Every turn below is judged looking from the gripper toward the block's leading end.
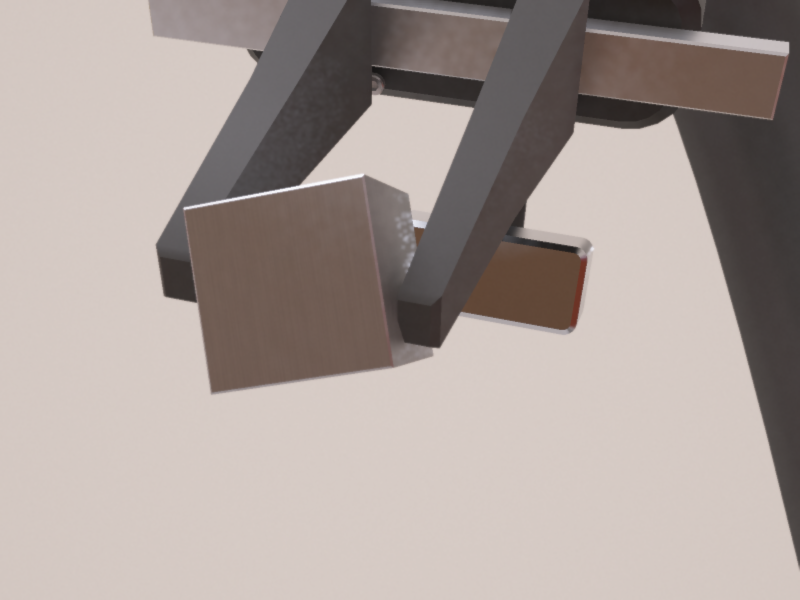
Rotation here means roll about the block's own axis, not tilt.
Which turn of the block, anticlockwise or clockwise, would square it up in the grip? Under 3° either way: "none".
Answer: Anticlockwise
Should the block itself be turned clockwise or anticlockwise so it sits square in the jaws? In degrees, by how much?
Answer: 19° anticlockwise
